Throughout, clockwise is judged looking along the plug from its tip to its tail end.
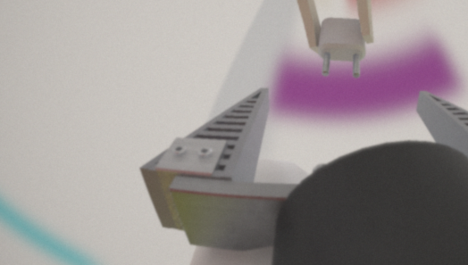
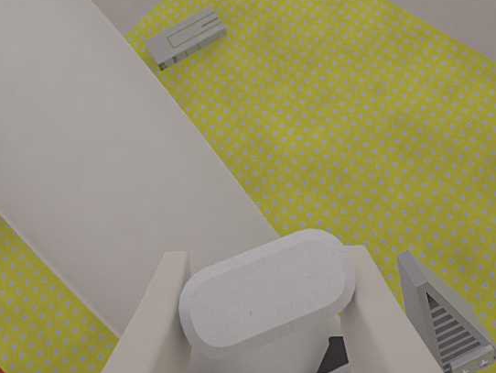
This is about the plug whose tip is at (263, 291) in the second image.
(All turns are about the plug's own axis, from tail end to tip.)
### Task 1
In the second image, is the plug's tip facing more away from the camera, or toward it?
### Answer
Away
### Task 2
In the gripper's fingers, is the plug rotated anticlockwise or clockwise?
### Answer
Clockwise
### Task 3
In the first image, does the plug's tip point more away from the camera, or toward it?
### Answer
Toward
